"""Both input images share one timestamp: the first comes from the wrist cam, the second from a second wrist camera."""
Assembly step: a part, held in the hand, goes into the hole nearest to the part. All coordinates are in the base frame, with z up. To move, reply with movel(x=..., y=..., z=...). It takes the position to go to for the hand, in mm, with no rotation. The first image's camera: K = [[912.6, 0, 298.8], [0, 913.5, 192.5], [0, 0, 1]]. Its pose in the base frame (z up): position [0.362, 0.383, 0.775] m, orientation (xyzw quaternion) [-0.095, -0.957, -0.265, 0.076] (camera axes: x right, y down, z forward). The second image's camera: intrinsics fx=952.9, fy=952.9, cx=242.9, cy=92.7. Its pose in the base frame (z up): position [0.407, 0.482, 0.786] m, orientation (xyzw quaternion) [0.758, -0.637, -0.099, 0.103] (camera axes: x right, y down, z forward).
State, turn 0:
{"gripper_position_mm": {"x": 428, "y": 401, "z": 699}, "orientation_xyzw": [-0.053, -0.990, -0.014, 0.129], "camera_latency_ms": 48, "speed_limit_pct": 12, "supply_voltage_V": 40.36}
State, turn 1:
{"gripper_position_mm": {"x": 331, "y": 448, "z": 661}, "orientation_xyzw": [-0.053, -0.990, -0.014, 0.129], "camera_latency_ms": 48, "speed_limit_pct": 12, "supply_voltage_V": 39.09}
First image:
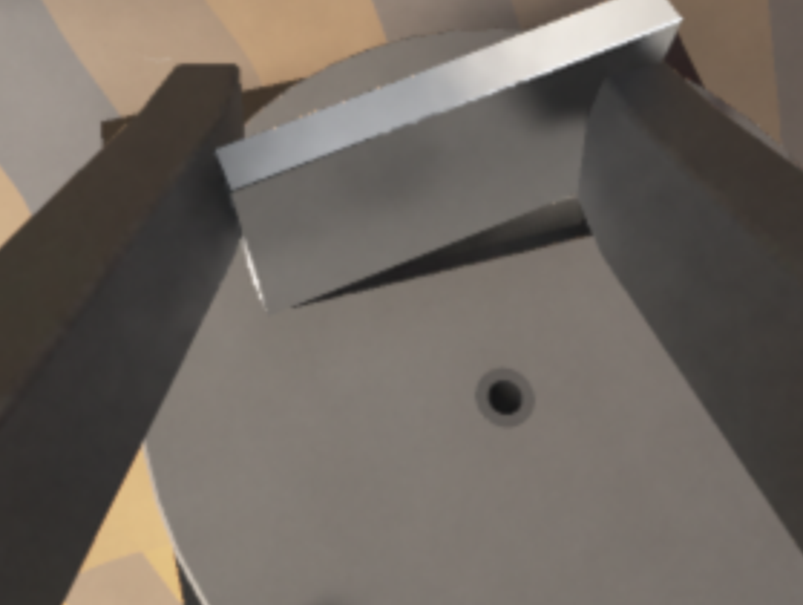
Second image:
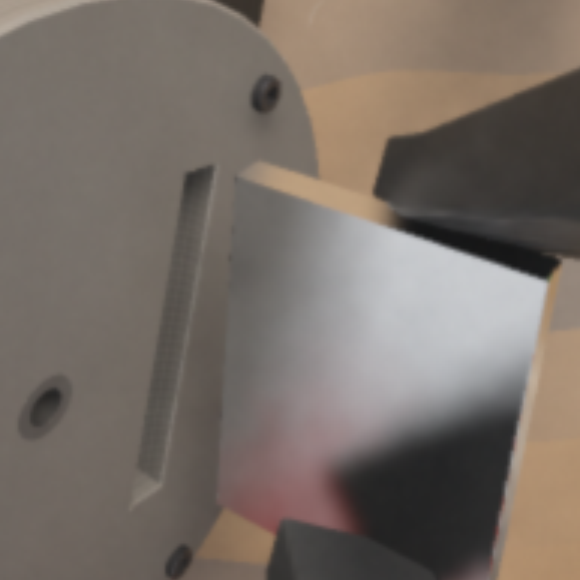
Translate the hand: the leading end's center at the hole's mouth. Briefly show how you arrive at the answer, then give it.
Now at {"x": 331, "y": 448, "z": 661}
Move by {"x": -7, "y": 10, "z": -8}
x: 331 - 7 = 324
y: 448 + 10 = 458
z: 661 - 8 = 653
=> movel(x=324, y=458, z=653)
